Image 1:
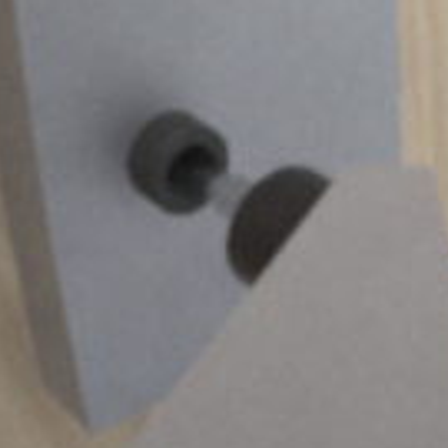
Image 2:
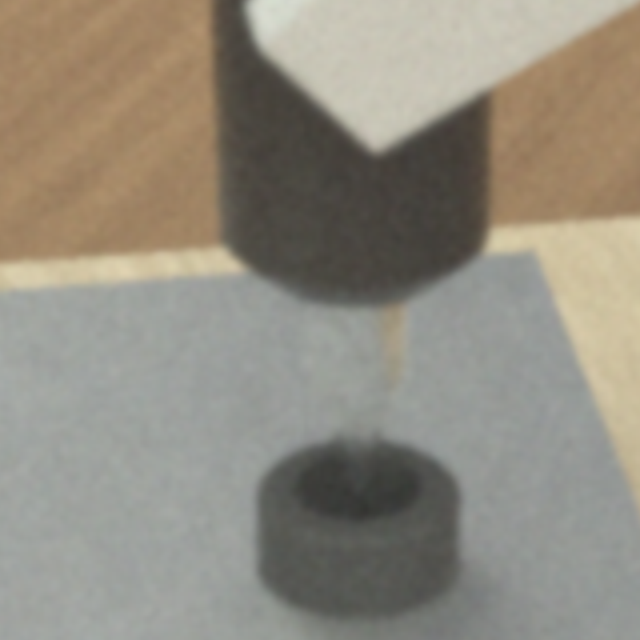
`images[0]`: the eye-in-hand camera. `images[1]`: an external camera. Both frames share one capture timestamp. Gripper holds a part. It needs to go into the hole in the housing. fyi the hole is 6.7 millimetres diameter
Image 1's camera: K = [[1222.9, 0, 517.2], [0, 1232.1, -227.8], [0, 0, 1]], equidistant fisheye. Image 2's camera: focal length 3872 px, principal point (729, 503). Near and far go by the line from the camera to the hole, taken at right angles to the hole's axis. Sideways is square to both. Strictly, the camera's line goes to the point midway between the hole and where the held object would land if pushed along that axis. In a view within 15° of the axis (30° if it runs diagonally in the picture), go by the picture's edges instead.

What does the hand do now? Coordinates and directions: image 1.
It's lined up and straight, so guide it straight in.
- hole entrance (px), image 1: (192, 172)
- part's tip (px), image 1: (192, 169)
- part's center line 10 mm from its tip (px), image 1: (248, 206)
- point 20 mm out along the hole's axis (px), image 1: (310, 250)
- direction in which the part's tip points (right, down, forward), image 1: [-0.75, -0.15, 0.64]
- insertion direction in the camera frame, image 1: [-0.75, -0.15, 0.65]
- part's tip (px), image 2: (358, 489)
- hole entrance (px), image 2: (358, 486)
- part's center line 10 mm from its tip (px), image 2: (356, 321)
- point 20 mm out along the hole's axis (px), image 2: (353, 142)
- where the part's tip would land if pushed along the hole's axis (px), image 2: (358, 491)
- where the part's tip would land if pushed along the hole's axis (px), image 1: (192, 168)
